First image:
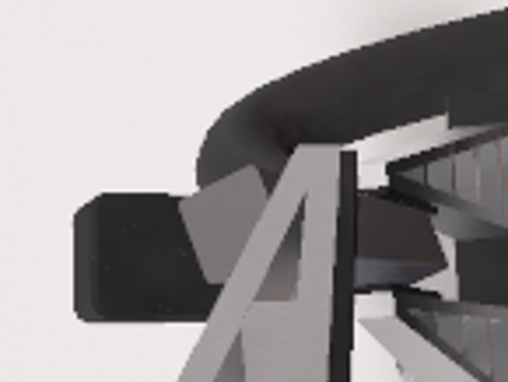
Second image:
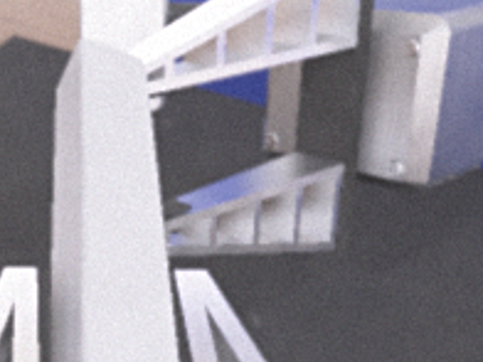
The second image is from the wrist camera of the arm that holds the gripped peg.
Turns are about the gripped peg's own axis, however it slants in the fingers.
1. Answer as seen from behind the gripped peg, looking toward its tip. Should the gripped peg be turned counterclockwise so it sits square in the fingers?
Yes

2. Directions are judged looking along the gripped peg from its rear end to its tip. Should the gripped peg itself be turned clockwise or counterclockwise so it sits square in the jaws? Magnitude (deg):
Counterclockwise, 19°

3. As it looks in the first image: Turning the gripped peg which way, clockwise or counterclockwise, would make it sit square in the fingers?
Clockwise

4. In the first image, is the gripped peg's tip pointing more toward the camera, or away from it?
Toward

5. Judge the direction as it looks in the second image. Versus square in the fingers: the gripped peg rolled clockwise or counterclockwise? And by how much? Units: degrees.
Clockwise, 19°
